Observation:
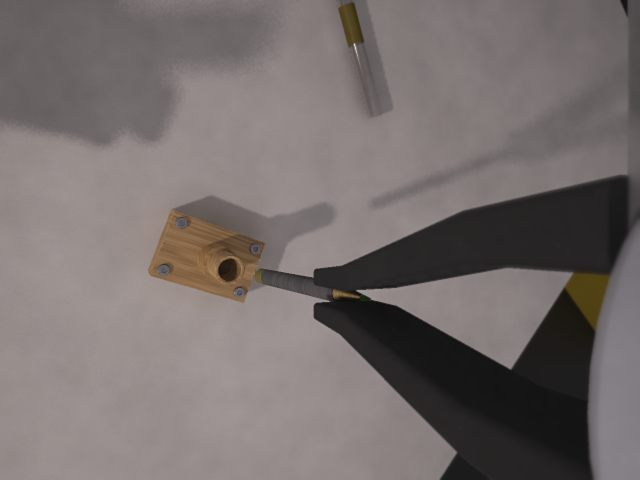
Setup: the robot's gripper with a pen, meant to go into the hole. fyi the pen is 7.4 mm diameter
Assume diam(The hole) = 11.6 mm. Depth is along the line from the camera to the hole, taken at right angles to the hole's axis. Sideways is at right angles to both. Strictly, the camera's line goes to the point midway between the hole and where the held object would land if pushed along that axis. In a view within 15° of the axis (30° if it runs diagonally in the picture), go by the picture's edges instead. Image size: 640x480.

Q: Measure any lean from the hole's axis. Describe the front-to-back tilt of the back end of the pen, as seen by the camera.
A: Leaning away from the camera
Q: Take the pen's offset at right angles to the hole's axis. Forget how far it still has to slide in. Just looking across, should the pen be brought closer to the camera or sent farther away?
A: closer
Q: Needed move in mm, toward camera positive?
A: 10.1 mm
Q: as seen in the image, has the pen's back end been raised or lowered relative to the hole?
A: it's been raised.
